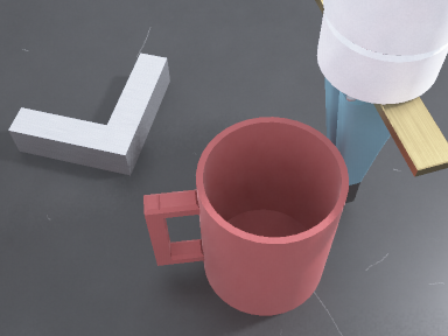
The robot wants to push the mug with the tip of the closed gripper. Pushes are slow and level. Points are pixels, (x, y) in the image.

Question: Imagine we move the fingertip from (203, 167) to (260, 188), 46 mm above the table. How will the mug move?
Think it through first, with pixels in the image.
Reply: In the image, it goes mostly right.
The center of mass is at (255, 229). Projected to the push's height, it's at (256, 224).
The push's line passes above the center of mass.
Pushing right, above the center of mass, turns it clockwise.
Answer: It slides, and turns clockwise by about 35° (seen from above).
